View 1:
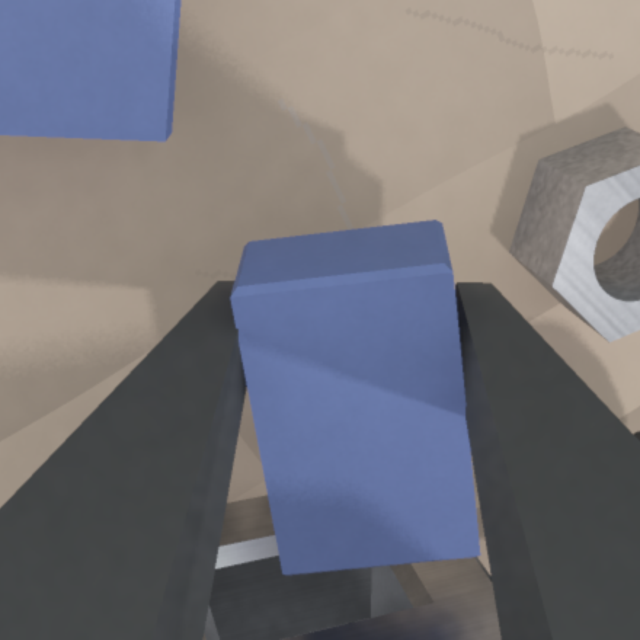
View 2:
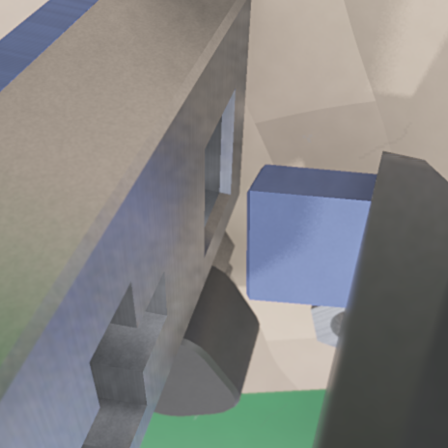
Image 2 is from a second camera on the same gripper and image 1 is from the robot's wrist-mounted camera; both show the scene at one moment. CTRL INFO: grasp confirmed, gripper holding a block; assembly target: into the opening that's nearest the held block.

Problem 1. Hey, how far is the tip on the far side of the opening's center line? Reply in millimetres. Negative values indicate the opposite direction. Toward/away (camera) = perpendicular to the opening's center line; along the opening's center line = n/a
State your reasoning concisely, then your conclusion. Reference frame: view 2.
View 2: tip at (253, 230), opening at (219, 175)
View 1: tip at (380, 531), opening at (303, 577)
Let g be the gap along the axis, d the offset away from view 2's camera, and s the offset downward in view 2
s ≈ 9.8 mm
In view 2 it looks 9.1 mm out along the axis: 0.98 g + 0.19 d - 0.01 s = 9.1
In view 1 it looks 10.1 mm across the axis (right is positive): 0.49 d + 0.87 s = 10.1
Solving: g = 8.8 mm, d = 3.2 mm
So: +3.2
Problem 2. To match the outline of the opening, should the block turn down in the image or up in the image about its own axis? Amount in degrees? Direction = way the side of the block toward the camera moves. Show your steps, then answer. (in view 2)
Across its tip, its midline runs from (253, 277) to (254, 180)
Matched to the opening, that would run from (256, 265) to (249, 190)
So it's rolled about 19° up in the image
So: Down, 19 degrees
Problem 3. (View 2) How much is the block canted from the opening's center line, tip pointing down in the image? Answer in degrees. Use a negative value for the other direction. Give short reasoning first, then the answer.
Tip at (253, 230)
20 mm back along its center line: (348, 238)
If it were straight, that would be at (346, 249)
The difference has a component of 10.7 px up in the image
At about 4.72 px/mm, that's 10.7 / 4.72 = 2.3 mm
Its tail end leans asin(2.3 / 20) = 7° that way, so its tip points down in the image
So: +7
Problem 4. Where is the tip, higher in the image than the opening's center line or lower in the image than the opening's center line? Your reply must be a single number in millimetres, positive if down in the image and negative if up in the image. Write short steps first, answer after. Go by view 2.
Tip at (253, 230), opening at (219, 175)
Gap along the axis ≈ 8.8 mm
Pushed straight in, it lands at (212, 222)
Its miss has a component of 47.5 px down in the image
Scale that way ≈ 4.83 px/mm
Offset = 47.5 / 4.83 = 9.8 mm
So: +9.8
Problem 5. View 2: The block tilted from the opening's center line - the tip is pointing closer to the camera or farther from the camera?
Farther
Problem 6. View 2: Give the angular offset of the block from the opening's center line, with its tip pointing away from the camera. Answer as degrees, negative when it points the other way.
+4
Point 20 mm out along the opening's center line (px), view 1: (301, 451)
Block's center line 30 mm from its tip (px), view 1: (351, 327)
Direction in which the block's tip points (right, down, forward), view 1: [0.13, 0.92, 0.38]
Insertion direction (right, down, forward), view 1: [0.00, 0.93, 0.38]
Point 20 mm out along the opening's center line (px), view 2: (315, 194)
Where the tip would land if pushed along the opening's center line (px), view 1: (379, 585)
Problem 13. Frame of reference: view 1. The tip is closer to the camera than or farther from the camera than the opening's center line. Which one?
Closer
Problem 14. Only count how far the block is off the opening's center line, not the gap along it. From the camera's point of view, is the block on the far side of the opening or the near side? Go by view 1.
The near side
